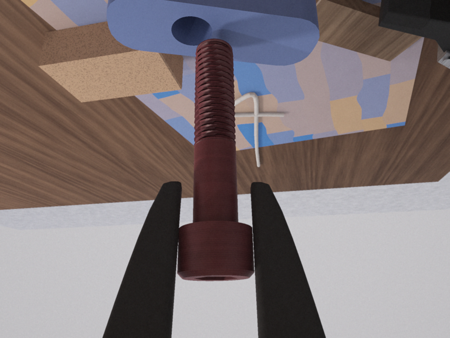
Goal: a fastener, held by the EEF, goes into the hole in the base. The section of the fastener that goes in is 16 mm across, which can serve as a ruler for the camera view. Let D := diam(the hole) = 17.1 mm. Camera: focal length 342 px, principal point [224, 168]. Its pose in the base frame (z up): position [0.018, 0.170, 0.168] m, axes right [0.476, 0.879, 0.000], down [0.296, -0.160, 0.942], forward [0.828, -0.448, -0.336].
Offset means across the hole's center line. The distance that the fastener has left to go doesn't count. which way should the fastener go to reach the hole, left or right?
left
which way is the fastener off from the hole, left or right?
right
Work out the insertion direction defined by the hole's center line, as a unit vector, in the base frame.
[0.00, 0.00, -1.00]
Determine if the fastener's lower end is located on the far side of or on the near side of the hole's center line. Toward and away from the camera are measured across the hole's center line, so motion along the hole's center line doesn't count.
Far side
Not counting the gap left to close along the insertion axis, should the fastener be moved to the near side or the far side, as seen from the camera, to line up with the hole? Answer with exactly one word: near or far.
near
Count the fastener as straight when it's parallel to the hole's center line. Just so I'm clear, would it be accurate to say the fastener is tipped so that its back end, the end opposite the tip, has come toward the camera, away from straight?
Yes
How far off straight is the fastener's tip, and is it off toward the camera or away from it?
3°, away from the camera
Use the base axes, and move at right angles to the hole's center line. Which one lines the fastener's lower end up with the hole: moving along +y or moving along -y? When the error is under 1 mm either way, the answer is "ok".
-y
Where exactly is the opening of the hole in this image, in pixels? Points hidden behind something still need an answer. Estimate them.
[192, 31]
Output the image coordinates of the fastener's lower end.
[214, 51]
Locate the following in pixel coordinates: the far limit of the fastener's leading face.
[213, 62]
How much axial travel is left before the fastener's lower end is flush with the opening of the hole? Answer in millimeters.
6.1 mm
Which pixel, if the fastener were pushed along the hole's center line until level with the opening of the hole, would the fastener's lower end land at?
[214, 39]
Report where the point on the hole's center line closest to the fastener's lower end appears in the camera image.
[191, 43]
